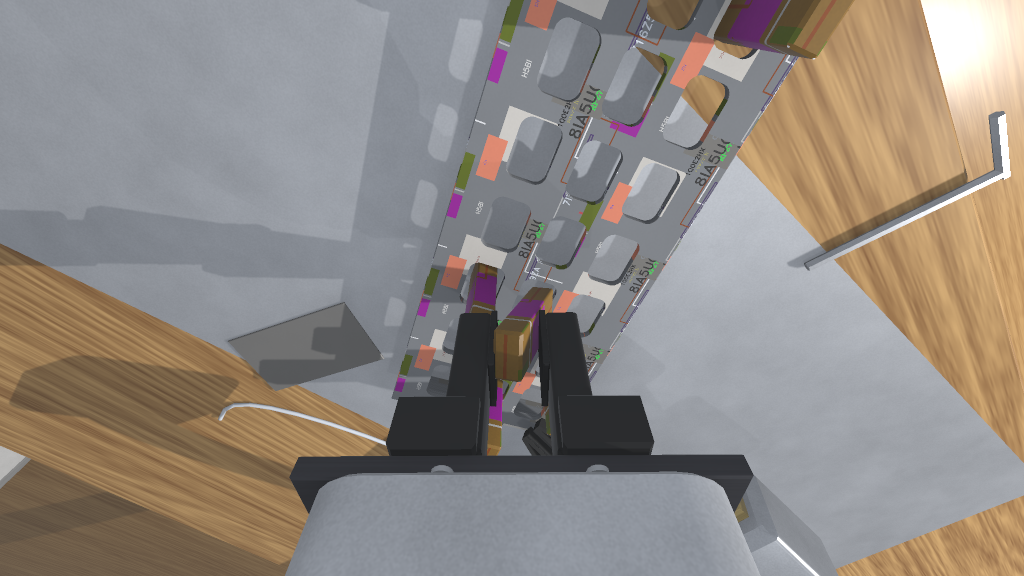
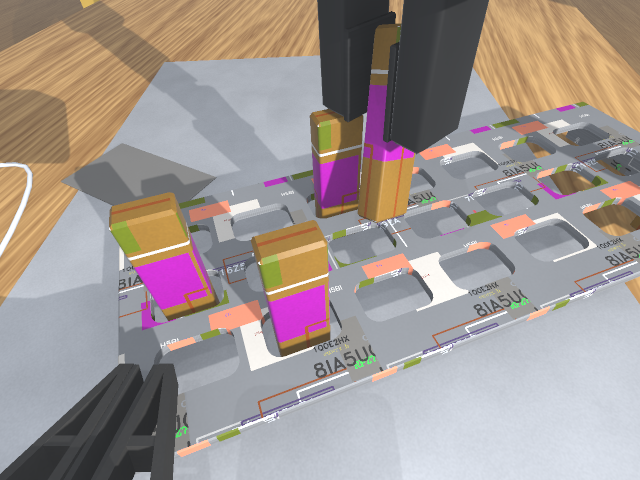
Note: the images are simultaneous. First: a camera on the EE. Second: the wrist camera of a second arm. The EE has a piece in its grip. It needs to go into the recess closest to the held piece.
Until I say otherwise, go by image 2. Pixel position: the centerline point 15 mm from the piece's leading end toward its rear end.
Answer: (387, 171)
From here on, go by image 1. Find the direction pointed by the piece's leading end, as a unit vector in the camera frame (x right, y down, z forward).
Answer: [0.25, -0.23, 0.94]
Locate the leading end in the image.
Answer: (541, 305)
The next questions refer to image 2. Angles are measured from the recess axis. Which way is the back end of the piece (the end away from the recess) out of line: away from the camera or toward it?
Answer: Away from the camera
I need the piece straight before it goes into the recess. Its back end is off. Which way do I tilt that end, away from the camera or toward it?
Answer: Toward the camera.
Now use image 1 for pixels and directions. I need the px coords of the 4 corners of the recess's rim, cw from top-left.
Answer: (525, 276), (559, 287), (540, 325), (507, 316)
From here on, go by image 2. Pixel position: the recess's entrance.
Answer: (361, 241)
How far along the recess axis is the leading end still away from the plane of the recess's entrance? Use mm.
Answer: 11 mm
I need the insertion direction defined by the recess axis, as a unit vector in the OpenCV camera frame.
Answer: [0.04, 0.68, 0.73]
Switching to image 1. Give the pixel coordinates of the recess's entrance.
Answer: (533, 302)
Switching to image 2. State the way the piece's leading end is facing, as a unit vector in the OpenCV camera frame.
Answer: [-0.05, 0.91, 0.40]
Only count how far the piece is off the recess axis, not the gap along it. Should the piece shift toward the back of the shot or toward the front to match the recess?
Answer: Toward the front
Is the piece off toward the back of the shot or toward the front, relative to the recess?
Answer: Toward the back
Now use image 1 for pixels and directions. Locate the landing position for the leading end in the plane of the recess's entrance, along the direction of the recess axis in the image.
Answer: (540, 291)
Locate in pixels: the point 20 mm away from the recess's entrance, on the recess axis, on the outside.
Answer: (535, 331)
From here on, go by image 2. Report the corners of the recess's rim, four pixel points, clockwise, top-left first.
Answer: (324, 235), (380, 218), (400, 247), (340, 266)
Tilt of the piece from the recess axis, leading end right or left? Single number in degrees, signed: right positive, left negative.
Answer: -1
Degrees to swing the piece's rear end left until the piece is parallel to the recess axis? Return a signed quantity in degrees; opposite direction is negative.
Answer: 1
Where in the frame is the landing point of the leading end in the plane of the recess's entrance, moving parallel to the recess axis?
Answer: (379, 237)
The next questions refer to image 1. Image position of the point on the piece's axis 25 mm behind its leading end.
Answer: (528, 324)
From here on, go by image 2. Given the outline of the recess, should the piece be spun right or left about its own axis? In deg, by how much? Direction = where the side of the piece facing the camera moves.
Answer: 21 deg left
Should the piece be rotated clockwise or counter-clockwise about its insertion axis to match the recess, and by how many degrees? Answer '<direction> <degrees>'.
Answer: clockwise 21
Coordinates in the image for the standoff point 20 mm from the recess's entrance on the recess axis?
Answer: (364, 198)
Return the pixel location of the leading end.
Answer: (381, 215)
